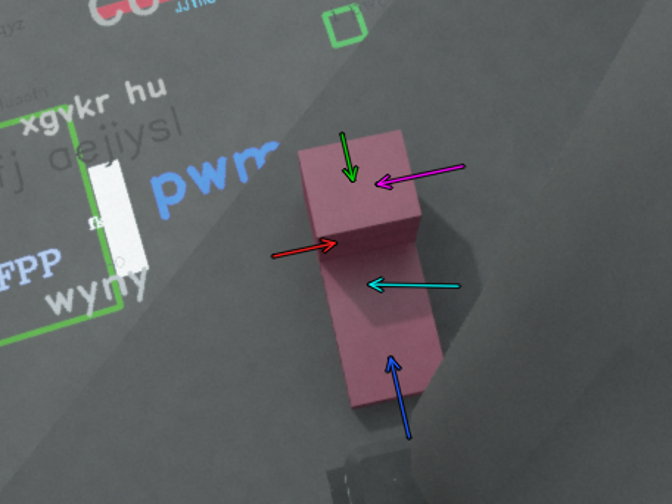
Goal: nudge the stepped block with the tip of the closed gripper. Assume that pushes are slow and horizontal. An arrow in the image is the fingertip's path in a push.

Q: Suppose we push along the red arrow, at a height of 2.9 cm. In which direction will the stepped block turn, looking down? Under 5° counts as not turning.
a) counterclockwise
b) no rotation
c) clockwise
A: b
